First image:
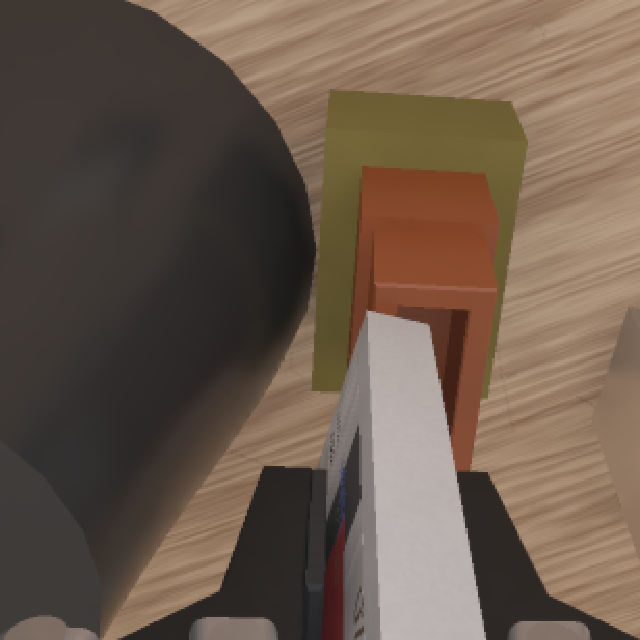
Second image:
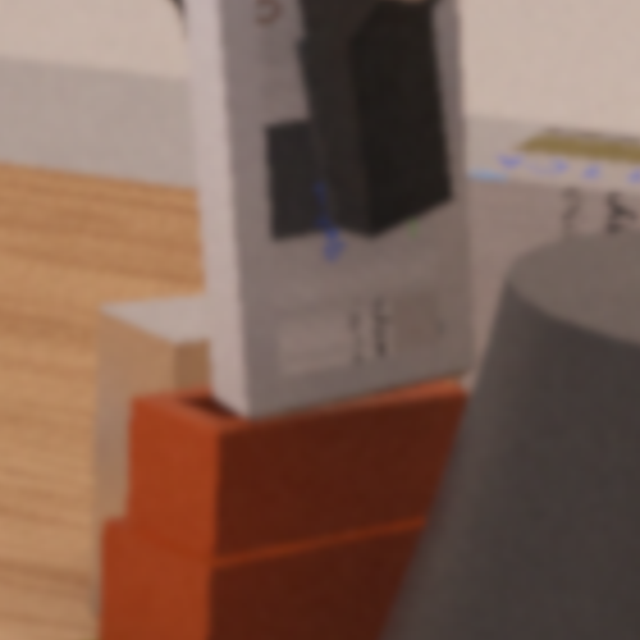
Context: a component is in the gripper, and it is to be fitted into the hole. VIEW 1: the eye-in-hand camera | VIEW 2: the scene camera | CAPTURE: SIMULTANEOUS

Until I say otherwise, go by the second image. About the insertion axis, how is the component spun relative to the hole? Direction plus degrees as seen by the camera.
CW 12°
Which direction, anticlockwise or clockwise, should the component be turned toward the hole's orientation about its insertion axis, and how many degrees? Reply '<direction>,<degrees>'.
anticlockwise,12
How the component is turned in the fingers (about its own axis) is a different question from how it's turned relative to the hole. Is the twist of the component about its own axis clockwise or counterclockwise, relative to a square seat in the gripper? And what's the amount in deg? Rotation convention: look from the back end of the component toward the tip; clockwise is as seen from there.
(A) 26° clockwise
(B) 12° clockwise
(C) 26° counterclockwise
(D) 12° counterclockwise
B
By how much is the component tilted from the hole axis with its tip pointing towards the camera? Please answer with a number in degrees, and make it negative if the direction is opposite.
-4
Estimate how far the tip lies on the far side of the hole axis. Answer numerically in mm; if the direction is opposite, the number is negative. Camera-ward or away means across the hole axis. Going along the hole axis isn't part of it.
-6
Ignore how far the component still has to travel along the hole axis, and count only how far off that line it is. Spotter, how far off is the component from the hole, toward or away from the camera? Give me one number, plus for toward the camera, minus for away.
+6 mm
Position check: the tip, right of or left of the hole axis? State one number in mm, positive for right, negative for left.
5
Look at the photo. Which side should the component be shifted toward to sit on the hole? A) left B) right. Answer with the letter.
A
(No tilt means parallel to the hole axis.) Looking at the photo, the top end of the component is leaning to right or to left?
left
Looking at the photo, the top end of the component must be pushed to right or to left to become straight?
right
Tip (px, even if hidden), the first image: [368, 403]
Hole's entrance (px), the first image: [423, 396]
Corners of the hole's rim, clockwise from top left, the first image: [399, 307], [468, 311], [445, 476], [382, 474]
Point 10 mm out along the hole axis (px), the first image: [427, 446]
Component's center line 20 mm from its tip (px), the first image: [371, 498]
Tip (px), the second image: [346, 391]
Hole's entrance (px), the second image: [302, 392]
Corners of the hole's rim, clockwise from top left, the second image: [174, 398], [375, 368], [426, 386], [224, 418]
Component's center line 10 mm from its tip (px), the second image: [341, 308]
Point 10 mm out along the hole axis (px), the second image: [306, 309]
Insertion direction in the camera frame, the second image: [-0.06, 0.96, 0.29]
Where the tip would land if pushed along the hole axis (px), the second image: [345, 408]
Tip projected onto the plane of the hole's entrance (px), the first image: [368, 394]
